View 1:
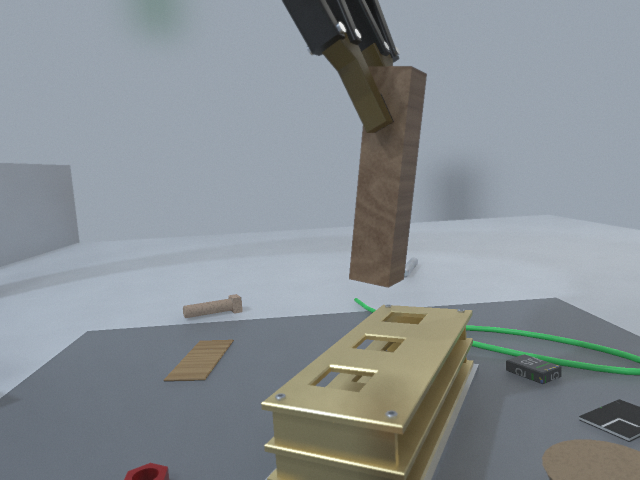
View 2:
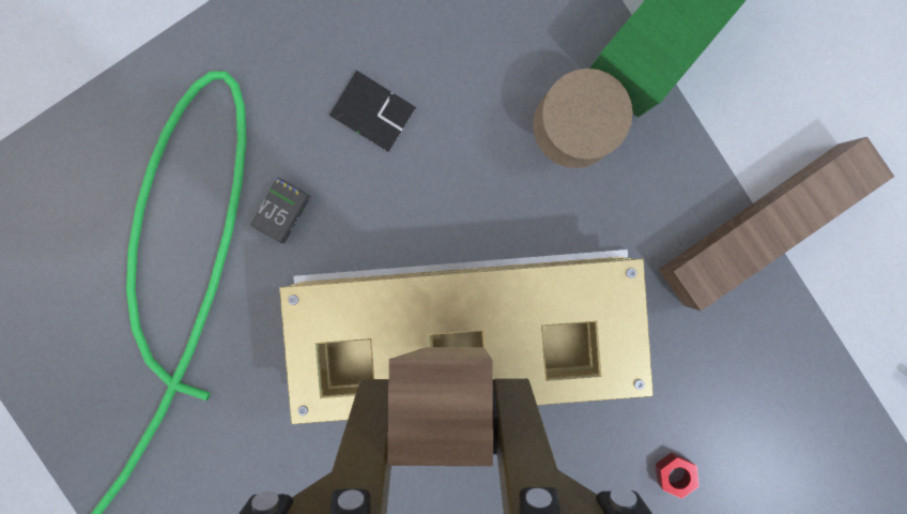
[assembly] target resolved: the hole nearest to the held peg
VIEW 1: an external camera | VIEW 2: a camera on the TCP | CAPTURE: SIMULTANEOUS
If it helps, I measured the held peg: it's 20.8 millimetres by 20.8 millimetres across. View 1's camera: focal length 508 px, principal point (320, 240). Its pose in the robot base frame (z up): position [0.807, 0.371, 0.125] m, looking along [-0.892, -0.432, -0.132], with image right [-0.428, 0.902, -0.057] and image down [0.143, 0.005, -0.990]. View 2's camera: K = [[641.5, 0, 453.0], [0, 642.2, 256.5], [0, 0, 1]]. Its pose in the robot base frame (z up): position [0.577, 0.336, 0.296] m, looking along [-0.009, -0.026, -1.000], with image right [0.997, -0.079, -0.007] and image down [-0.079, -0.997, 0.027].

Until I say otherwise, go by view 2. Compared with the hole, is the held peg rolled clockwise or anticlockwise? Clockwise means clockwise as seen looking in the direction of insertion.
Clockwise
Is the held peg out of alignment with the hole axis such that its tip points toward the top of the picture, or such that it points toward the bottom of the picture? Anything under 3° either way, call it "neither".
Down
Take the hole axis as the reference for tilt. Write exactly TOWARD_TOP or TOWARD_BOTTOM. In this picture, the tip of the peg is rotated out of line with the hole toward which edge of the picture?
TOWARD_BOTTOM
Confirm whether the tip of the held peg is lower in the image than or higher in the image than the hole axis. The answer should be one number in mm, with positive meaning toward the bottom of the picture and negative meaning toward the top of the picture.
0.1
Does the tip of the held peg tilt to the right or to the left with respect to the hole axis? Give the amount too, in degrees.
1° right
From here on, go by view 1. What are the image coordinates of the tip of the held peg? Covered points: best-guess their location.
(376, 279)
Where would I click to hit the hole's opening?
(378, 342)
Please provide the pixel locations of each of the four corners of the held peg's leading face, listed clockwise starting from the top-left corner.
(348, 279), (366, 271), (404, 279), (388, 287)
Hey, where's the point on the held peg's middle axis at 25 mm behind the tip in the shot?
(381, 229)
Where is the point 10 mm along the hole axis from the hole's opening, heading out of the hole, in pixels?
(377, 323)
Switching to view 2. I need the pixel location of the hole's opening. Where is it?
(458, 359)
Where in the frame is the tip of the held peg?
(454, 377)
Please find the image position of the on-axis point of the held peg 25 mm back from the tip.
(452, 382)
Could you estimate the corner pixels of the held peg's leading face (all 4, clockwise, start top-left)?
(425, 347), (483, 347), (484, 407), (425, 406)
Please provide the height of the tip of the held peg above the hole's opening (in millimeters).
32.1
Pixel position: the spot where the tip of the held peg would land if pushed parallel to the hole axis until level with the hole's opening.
(455, 359)
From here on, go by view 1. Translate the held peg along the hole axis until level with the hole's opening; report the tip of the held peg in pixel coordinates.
(379, 341)
